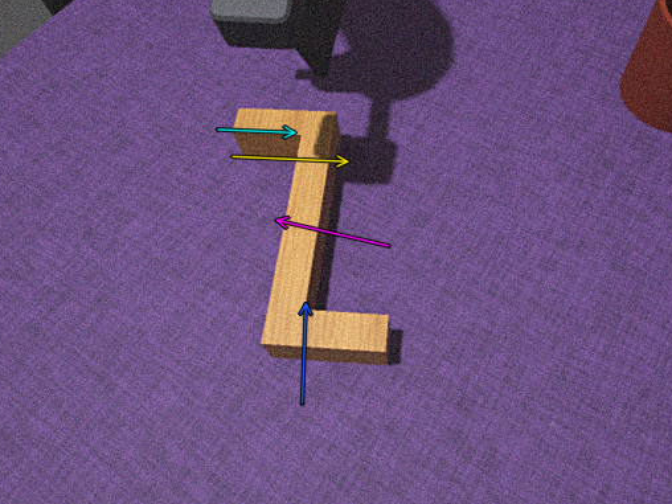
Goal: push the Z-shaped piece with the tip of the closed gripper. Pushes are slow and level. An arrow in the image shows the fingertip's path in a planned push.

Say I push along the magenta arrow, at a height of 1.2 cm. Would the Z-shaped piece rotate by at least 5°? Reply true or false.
false
